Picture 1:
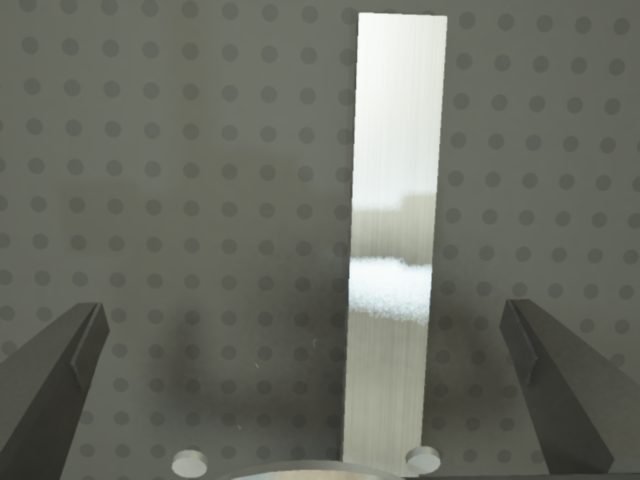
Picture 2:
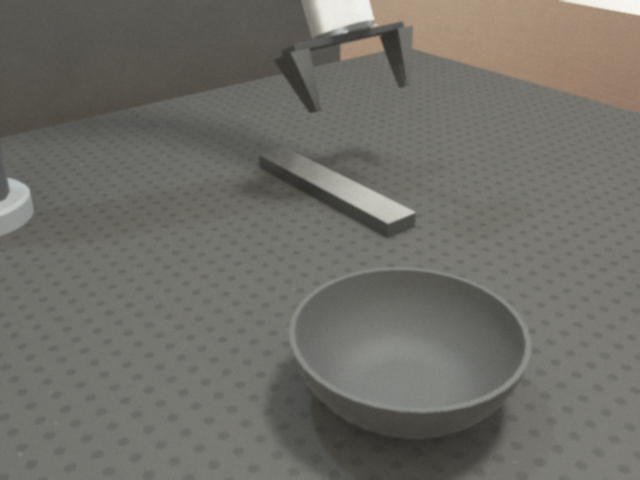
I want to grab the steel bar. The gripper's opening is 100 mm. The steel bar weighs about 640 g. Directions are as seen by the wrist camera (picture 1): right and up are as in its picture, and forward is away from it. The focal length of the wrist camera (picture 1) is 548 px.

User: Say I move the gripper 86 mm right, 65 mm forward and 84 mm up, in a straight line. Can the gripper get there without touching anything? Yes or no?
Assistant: No
